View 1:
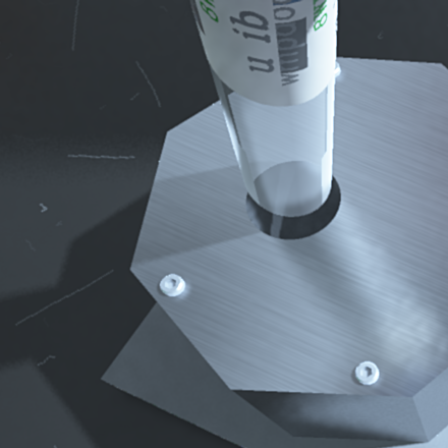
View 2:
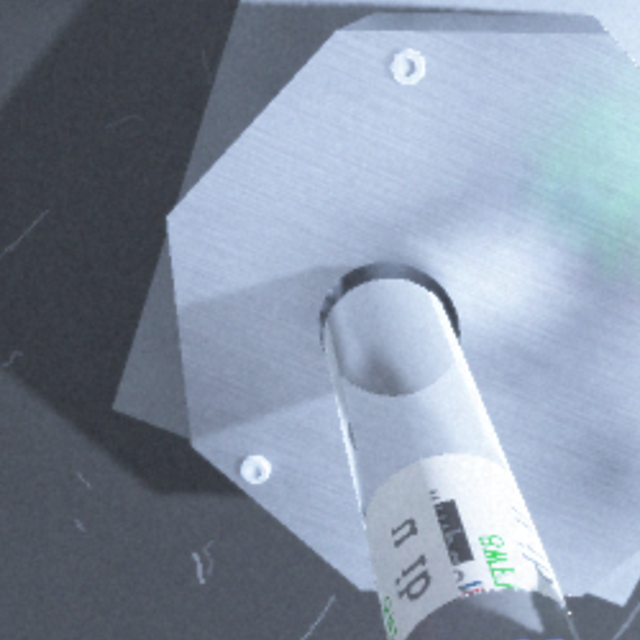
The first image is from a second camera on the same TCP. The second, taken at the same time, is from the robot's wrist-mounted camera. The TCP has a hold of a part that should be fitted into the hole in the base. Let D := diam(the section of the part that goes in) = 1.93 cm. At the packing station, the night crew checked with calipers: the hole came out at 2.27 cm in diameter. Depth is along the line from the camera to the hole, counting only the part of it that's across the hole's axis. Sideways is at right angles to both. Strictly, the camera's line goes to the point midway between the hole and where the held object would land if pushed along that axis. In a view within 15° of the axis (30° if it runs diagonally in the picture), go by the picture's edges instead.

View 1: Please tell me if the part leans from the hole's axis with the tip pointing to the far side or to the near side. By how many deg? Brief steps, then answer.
If it were straight, the part would be seen about 42° from end-on
It's seen about 25° from end-on
Its tail end leans 42 - 25 = 17° to the near side, so its tip points to the far side
So: Far side, 17°
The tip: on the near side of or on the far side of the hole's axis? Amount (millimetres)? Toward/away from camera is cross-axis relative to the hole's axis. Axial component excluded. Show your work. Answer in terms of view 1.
View 1: tip at [288, 178], hole at [293, 199]
View 2: tip at [385, 331], hole at [389, 330]
Let g be the gap along the axis, d the offset away from view 1's camera, and s the offset to the right in view 1
s ≈ 0.9 mm
In view 1 it looks 4.6 mm out along the axis: 0.64 g + 0.77 d = 4.6
In view 2 it looks 0.3 mm out along the axis: 0.35 g - 0.61 d - 0.71 s = 0.3
Solving: g = 5.3 mm, d = 1.5 mm
So: Far side, 1.5 mm
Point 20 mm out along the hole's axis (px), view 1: [264, 138]
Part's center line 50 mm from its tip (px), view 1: [268, 27]
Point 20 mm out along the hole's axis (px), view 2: [372, 376]
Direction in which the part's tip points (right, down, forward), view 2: [-0.24, -0.56, 0.80]
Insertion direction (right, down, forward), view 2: [0.03, -0.39, 0.92]
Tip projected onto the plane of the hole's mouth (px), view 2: [389, 320]
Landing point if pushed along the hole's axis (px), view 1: [295, 193]
